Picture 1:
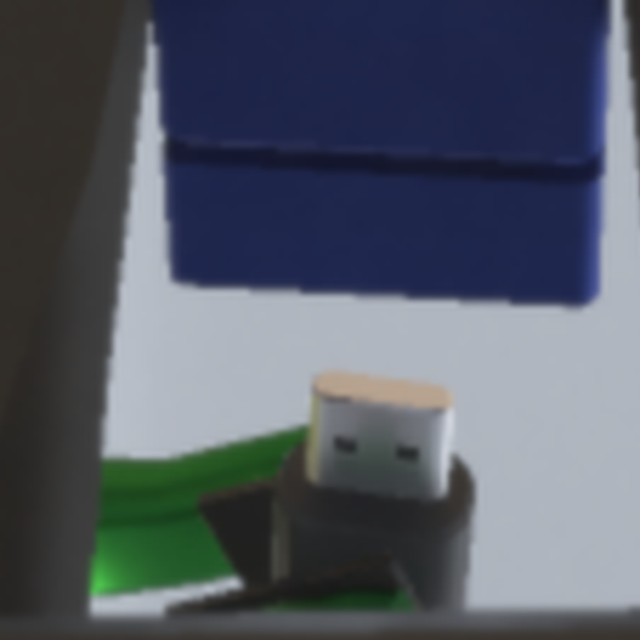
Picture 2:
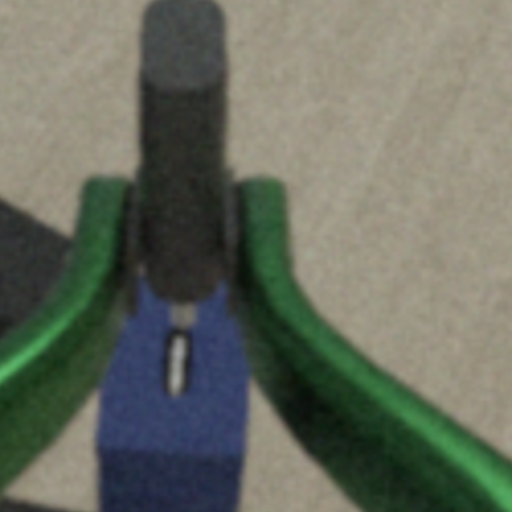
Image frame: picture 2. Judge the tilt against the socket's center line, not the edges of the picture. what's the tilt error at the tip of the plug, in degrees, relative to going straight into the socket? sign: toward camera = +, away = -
-3°
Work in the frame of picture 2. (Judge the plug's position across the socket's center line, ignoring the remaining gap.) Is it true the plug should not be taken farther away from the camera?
No
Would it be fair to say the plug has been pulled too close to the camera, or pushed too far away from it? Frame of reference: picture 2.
pulled
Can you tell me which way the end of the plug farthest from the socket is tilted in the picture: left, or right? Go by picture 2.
Left
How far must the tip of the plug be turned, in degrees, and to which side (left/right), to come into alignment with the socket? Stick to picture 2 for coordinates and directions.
2 degrees, left
